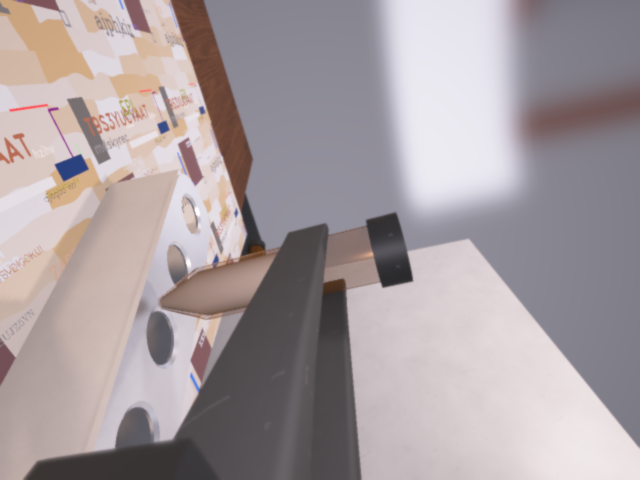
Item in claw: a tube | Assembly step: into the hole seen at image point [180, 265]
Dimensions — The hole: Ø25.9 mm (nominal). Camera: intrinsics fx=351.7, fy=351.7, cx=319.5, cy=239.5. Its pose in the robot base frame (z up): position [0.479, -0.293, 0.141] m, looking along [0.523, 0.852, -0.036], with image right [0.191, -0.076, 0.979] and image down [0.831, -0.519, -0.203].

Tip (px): (162, 302)
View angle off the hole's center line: 66 degrees
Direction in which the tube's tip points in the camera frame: [-0.96, 0.24, 0.18]
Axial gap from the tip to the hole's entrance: 4.1 mm
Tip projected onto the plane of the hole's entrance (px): (154, 304)
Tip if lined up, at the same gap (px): (186, 264)
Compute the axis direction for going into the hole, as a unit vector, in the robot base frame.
[0.00, 0.00, -1.00]
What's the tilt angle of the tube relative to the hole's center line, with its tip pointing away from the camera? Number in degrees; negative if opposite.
8
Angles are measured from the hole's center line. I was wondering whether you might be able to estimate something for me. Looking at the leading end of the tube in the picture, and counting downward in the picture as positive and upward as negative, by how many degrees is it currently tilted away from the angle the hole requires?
+2°
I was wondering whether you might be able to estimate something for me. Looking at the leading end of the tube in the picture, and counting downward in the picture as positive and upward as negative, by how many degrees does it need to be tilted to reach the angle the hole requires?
-2°
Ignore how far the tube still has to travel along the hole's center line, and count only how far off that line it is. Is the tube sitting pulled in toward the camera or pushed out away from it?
Pulled in toward the camera, 35.6 mm.
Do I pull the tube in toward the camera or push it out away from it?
Push it out away from the camera, 35.6 mm.
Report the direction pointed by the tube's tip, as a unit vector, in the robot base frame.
[0.11, 0.10, -0.99]
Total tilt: 9 degrees
